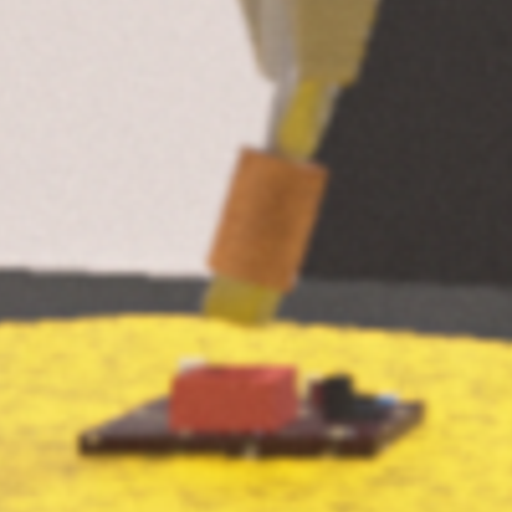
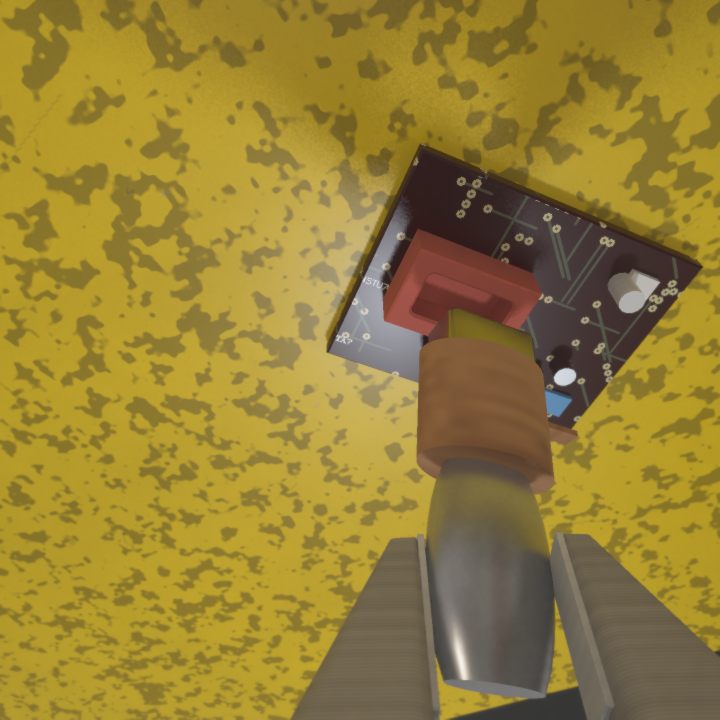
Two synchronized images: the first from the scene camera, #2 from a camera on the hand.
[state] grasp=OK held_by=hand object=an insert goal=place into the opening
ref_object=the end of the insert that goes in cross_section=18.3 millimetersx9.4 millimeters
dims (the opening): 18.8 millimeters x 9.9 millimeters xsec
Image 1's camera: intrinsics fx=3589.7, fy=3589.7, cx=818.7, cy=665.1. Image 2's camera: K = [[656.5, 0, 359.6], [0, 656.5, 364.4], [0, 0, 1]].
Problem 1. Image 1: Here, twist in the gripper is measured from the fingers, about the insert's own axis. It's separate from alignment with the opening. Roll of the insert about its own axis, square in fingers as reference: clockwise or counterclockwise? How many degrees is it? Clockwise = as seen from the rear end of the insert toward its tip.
25° clockwise

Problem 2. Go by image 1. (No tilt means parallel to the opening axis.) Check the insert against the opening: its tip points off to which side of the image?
Left

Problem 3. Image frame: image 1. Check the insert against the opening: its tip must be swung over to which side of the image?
Right

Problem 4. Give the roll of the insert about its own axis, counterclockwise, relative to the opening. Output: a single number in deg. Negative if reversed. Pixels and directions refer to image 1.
-1

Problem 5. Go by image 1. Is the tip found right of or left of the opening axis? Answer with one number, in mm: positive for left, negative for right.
0

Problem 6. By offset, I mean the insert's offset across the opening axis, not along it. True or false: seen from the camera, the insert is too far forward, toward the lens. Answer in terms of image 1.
False

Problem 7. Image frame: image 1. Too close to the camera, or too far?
Too far.
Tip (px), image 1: (234, 321)
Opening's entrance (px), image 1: (235, 370)
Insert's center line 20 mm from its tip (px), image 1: (268, 210)
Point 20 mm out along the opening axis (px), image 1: (233, 253)
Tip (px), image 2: (480, 333)
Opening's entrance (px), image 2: (462, 308)
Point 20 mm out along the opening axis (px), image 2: (476, 368)
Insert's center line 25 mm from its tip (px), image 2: (485, 448)
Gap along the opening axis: 8 mm
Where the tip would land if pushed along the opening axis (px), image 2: (474, 311)
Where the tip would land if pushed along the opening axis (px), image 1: (235, 369)
